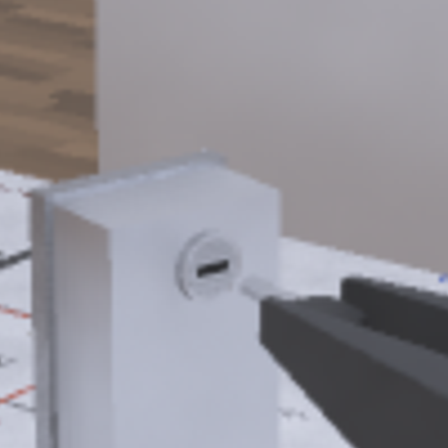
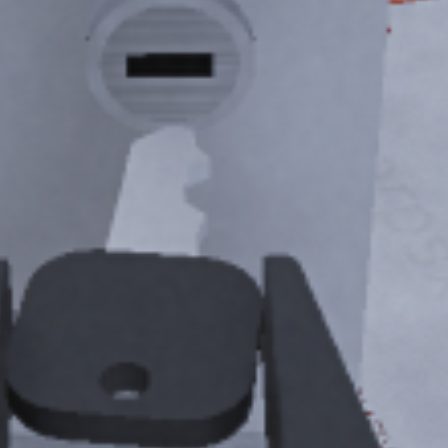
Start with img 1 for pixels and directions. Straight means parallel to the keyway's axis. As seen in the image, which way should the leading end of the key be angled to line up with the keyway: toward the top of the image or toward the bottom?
bottom

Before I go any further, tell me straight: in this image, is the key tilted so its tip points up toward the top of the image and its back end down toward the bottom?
Yes

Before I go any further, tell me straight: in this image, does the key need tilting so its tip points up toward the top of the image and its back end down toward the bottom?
No

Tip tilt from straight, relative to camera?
6° away from the camera.

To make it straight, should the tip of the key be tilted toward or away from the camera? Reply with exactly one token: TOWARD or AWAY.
TOWARD

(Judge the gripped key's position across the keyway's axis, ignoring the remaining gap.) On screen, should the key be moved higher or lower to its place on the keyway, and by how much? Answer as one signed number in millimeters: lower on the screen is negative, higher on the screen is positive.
-1 mm

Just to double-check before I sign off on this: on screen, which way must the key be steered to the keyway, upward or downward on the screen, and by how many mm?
Downward, 1 mm
